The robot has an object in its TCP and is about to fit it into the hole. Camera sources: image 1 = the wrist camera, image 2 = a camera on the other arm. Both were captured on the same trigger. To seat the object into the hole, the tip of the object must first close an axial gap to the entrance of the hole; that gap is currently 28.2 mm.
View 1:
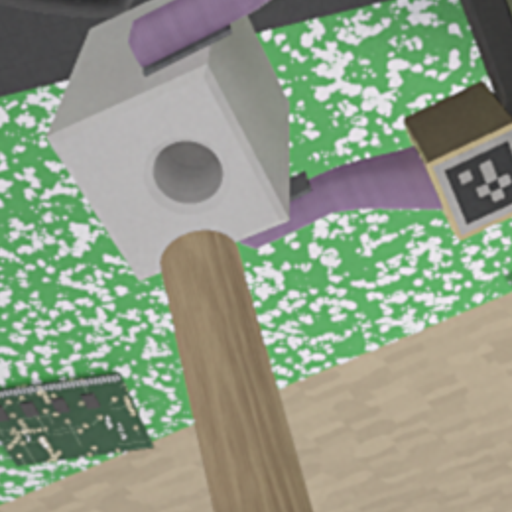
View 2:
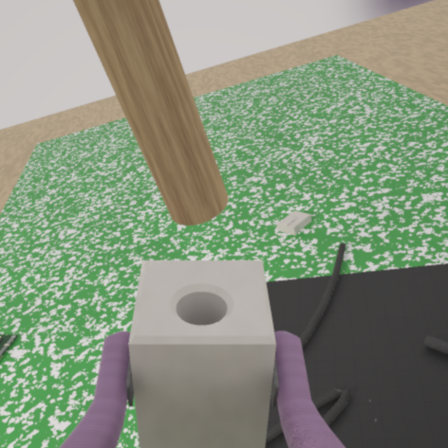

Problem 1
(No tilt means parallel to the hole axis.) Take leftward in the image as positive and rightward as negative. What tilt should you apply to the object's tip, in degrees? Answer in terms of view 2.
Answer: 17.8°
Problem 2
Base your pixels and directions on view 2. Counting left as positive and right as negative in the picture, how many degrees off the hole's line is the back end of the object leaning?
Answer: 17.8°
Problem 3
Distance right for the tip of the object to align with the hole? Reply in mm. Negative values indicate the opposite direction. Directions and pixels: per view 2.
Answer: 0
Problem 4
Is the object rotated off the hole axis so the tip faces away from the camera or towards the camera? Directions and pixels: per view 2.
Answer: Away
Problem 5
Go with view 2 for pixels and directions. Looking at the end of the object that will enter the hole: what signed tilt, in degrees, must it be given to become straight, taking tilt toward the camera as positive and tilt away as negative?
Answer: 6.5°
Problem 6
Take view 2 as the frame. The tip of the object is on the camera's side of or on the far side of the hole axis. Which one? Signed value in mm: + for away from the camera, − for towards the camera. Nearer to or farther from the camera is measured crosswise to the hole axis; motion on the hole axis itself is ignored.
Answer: -4
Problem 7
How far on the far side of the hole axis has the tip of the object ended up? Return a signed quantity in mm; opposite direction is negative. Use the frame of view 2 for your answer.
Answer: -4
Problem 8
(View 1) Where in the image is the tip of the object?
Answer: (199,259)
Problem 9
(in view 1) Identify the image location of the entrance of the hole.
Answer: (187,176)
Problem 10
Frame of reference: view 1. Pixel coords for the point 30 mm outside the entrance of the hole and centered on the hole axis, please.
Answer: (171,273)
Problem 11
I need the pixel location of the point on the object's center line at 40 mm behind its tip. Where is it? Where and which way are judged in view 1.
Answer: (256,485)
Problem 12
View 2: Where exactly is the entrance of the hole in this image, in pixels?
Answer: (201,303)
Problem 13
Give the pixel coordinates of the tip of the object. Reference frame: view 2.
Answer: (199,205)
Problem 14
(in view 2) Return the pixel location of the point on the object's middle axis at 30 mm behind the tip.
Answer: (140,58)
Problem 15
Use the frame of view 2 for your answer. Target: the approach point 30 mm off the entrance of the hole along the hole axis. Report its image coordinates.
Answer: (201,187)
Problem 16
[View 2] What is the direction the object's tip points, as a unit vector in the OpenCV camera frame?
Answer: [0.30, 0.73, 0.61]
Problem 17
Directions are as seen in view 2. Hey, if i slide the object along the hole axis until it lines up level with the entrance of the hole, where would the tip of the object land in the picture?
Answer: (199,315)
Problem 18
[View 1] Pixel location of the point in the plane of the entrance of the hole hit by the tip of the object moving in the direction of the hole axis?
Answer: (210,169)
